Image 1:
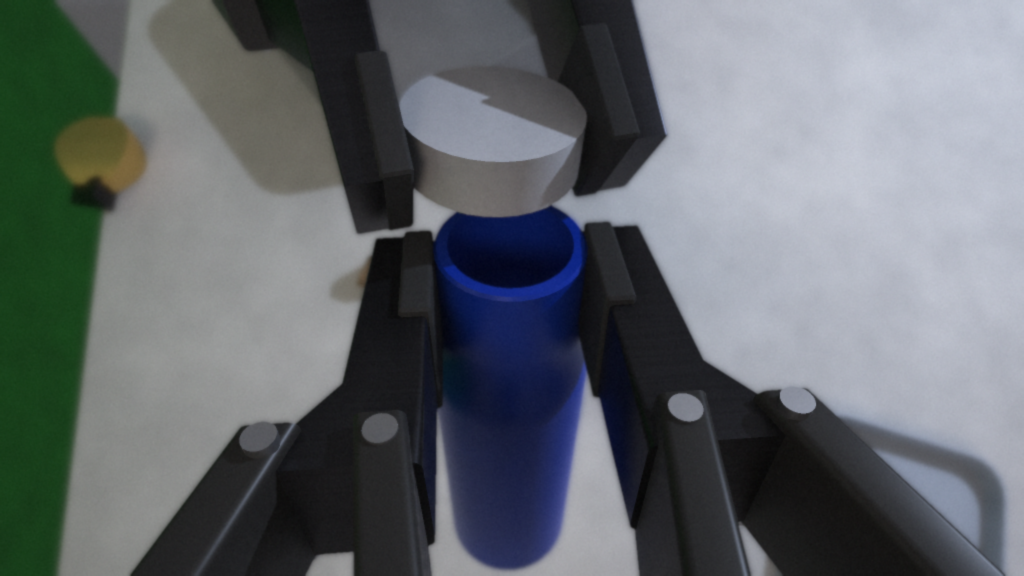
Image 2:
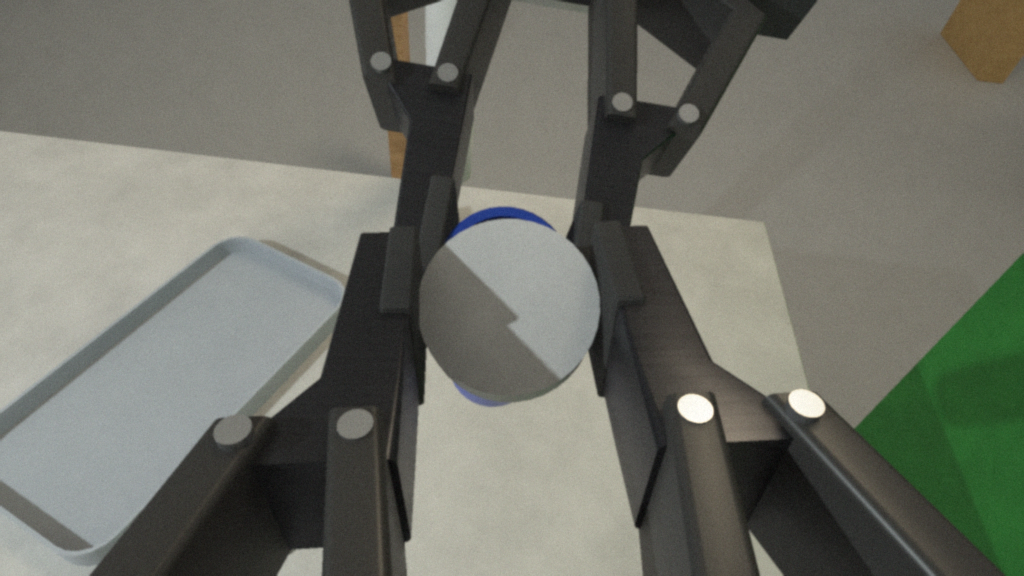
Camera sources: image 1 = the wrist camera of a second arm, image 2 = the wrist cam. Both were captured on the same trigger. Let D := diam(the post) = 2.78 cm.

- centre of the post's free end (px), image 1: [510, 242]
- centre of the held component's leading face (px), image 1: [491, 163]
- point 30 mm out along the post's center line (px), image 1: [511, 88]
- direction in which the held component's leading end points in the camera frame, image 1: [-0.06, 0.71, 0.70]
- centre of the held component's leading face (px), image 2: [509, 318]
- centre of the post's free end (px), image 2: [505, 265]
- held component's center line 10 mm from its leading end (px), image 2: [508, 305]
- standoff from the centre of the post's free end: 7.8 mm
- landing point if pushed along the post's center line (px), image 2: [507, 327]
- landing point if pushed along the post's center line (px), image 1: [491, 196]
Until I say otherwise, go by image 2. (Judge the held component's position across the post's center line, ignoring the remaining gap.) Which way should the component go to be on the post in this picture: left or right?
left
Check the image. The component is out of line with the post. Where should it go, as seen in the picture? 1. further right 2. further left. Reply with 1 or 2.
2
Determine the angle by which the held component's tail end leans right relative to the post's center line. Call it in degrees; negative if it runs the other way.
-3
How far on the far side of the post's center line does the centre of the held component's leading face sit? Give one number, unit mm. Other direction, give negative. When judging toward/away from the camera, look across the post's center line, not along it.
-13.4
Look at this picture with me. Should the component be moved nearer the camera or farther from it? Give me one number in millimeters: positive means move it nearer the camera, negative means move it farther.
-13.4 mm
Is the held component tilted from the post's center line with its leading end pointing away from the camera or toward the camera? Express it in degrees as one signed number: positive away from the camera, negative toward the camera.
1
